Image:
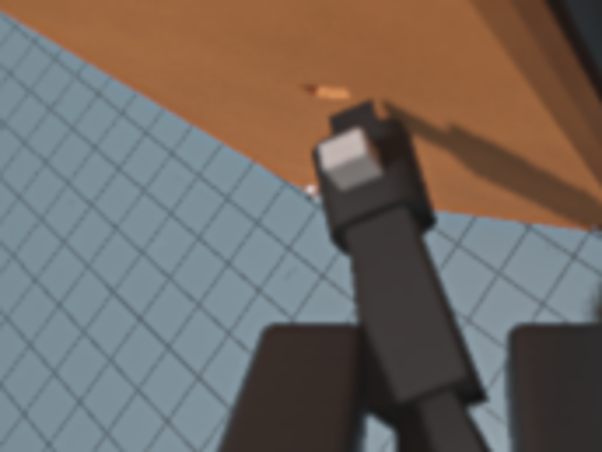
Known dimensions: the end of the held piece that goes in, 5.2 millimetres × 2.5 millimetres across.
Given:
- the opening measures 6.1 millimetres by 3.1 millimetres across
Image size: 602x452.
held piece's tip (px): (353, 112)
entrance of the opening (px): (326, 92)
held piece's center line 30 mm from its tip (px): (423, 380)
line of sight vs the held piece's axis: 53 degrees
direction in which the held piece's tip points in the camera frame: [-0.26, -0.74, 0.62]
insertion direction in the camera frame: [0.21, -0.91, 0.35]
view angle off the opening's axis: 73 degrees
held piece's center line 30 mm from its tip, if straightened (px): (277, 404)
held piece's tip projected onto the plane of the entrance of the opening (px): (358, 95)

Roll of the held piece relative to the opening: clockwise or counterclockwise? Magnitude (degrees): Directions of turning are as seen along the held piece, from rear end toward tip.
Can't tell exactly from this view: somewhere between 33 degrees clockwise and 1 degree counterclockwise. I'd look again from closer, or from another side.

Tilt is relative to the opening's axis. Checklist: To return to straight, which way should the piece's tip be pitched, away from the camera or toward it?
The tip should be pitched 25° toward the camera.

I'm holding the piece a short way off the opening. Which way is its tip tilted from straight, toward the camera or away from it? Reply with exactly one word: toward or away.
away

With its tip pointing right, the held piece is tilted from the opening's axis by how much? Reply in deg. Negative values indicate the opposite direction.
-23

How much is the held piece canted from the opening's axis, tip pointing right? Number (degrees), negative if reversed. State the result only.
-23
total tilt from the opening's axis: 33 degrees
